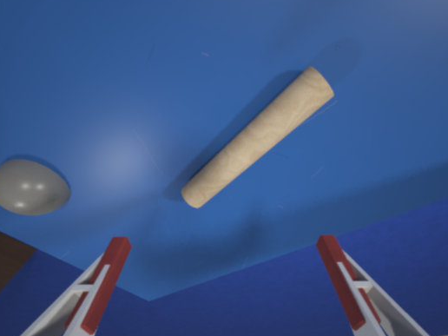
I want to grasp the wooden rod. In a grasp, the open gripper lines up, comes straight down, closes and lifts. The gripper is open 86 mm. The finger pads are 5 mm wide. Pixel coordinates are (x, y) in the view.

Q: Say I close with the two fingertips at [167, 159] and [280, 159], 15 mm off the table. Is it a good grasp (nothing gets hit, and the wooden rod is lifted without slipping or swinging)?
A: No
